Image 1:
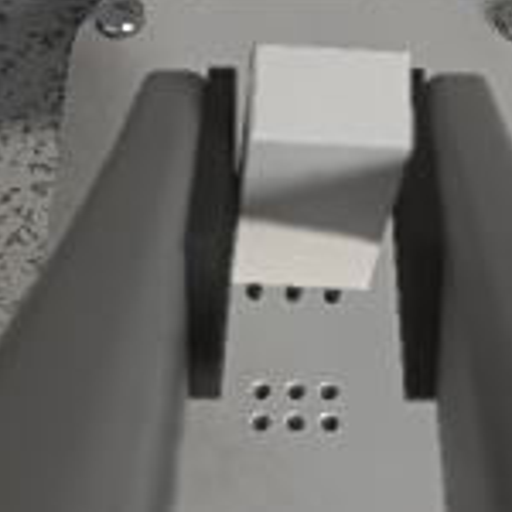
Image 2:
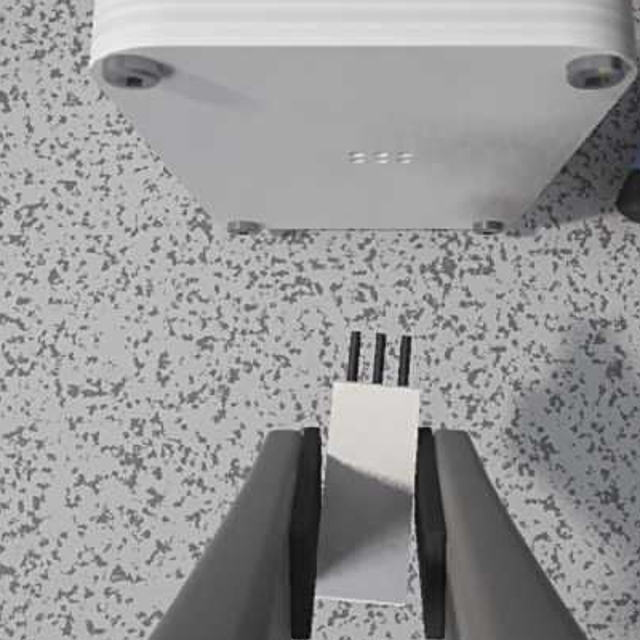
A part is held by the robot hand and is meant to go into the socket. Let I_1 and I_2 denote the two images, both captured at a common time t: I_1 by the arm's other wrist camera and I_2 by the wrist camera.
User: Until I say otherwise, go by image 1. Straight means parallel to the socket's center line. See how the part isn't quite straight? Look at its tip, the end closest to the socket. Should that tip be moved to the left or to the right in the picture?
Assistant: Right

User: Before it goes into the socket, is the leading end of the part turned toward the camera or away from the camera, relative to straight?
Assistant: away

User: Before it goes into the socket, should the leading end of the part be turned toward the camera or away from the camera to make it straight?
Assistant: toward
